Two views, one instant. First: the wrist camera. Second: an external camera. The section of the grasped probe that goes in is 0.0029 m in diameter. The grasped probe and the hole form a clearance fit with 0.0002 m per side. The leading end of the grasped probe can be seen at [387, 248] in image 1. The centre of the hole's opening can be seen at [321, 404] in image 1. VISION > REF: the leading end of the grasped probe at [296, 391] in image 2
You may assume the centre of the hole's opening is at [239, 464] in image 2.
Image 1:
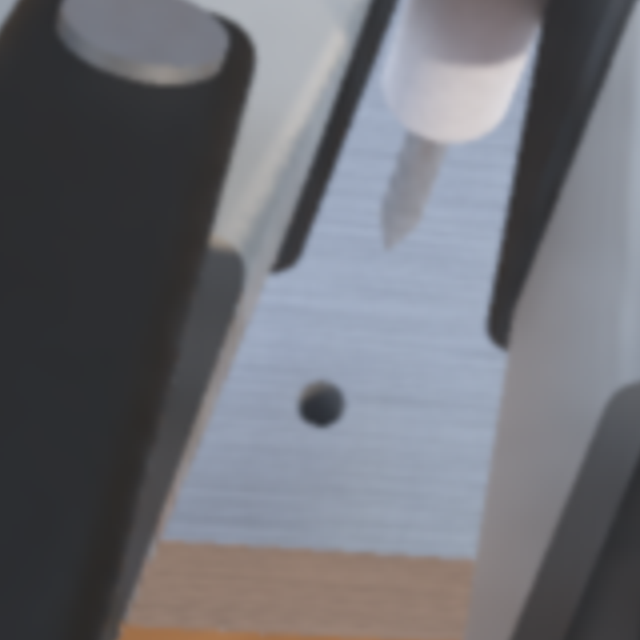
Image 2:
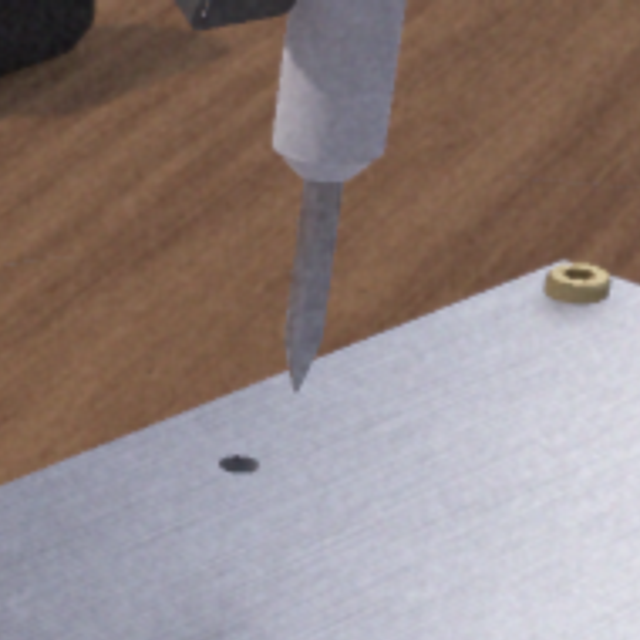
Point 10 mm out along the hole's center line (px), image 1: [349, 333]
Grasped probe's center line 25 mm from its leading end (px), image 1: [464, 35]
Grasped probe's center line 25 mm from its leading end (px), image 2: [338, 72]
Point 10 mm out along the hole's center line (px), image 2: [251, 351]
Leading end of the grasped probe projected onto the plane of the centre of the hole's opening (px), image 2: [283, 501]
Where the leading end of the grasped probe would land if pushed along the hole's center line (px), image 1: [360, 316]

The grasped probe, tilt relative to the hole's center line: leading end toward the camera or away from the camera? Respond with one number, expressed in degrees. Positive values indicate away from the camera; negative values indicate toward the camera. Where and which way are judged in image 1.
0

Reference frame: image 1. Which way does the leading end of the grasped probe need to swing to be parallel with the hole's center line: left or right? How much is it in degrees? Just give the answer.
Left, 1°

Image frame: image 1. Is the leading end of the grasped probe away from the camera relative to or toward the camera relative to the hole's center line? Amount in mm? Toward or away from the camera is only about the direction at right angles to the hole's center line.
Away, 7.1 mm

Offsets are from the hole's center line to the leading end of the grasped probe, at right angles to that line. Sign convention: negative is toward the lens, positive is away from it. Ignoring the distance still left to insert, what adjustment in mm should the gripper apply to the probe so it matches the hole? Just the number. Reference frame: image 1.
-7.1

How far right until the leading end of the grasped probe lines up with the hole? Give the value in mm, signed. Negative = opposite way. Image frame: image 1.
-0.3

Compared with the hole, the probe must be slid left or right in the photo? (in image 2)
Left

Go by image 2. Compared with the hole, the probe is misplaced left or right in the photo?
Right
